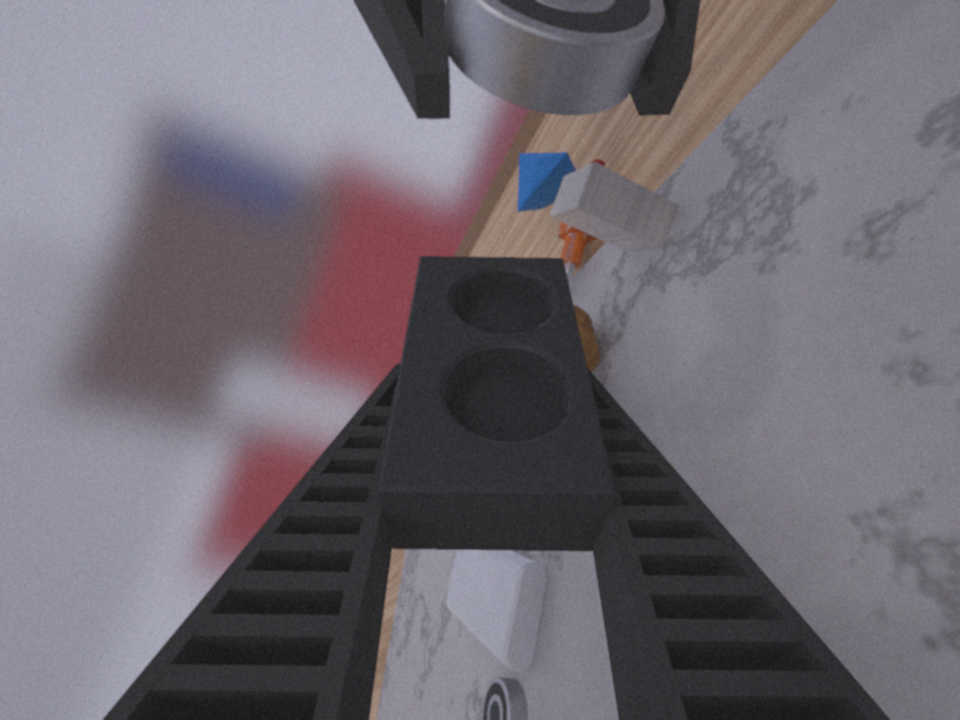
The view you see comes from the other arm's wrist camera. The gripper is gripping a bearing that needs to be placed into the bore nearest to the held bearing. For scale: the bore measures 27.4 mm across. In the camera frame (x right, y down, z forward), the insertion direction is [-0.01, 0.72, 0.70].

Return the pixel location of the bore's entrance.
(507, 387)

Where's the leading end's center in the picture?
(541, 50)

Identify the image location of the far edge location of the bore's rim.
(511, 344)

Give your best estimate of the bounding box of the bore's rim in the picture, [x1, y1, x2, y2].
[444, 344, 571, 438]

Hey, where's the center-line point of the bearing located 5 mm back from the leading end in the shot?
(552, 9)

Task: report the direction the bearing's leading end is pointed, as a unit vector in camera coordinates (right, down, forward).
[-0.17, 0.47, 0.87]

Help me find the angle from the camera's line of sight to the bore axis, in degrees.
43°

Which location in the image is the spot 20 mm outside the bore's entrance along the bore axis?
(513, 314)

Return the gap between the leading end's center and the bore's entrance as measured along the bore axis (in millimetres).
60.6 mm

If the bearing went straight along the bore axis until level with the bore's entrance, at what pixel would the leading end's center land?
(513, 368)

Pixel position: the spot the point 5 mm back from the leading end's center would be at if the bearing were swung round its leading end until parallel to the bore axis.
(545, 4)

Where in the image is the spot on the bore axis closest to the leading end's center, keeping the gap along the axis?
(533, 60)

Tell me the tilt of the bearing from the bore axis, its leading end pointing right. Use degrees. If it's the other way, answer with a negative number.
-11

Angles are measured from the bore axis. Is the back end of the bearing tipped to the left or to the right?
right

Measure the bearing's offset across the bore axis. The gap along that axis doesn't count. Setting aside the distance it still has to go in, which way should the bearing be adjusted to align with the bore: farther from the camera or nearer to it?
Nearer

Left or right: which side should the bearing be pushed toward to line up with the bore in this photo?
left

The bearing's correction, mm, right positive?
-0.9 mm

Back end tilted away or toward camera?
toward

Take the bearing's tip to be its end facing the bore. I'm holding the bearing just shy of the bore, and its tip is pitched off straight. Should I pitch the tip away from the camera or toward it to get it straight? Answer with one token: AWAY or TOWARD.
TOWARD

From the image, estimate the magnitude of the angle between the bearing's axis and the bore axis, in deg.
20°
